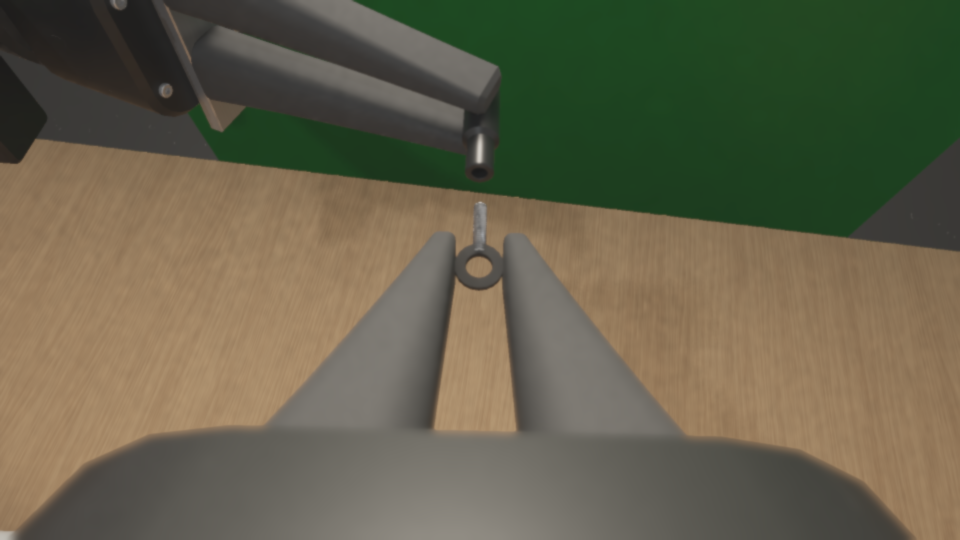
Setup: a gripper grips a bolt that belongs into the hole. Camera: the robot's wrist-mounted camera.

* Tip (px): (480, 205)
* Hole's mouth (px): (479, 173)
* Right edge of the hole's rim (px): (487, 173)
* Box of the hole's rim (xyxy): [471, 168, 487, 178]
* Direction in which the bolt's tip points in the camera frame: [0.02, -0.90, 0.43]
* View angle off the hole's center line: 48°
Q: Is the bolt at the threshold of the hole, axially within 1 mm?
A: No
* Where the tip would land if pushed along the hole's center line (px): (481, 183)
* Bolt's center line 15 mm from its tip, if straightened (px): (478, 248)
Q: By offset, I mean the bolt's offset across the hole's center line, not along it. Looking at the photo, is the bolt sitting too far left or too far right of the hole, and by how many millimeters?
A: Too far right, 0.7 mm
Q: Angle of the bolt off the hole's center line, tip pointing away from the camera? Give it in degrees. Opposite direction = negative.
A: -6
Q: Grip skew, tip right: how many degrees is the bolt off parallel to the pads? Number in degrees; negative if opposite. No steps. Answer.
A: 0
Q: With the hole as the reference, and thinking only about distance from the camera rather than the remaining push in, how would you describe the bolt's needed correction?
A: Closer to the camera
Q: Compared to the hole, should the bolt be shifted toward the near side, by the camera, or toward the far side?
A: Toward the near side, 4.4 mm.
